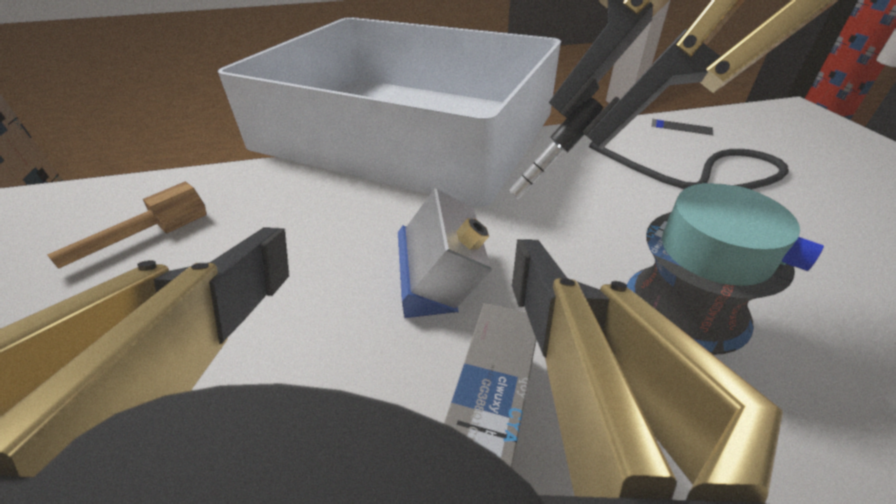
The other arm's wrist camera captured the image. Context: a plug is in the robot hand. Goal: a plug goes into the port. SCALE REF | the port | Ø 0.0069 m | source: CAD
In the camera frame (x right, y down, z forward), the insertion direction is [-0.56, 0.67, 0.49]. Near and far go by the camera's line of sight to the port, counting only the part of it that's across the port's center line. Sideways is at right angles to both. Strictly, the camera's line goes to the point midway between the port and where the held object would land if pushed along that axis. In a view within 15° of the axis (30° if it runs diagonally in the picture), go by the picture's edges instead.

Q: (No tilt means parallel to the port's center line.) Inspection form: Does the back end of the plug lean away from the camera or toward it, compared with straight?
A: The back end leans 14° away from the camera.
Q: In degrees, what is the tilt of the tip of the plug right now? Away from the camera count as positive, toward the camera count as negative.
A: -14°
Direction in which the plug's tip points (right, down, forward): [-0.64, 0.72, 0.27]
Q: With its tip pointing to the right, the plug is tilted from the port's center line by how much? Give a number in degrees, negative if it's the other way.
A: -1
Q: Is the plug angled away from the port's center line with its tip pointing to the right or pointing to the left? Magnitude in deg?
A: 1° left
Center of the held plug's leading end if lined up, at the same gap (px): [509, 191]
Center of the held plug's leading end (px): [513, 195]
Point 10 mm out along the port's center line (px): [490, 212]
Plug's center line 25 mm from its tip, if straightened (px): [549, 153]
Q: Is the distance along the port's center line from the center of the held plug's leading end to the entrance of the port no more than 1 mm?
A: No
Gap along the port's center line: 24 mm
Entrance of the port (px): [478, 227]
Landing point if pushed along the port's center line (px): [482, 230]
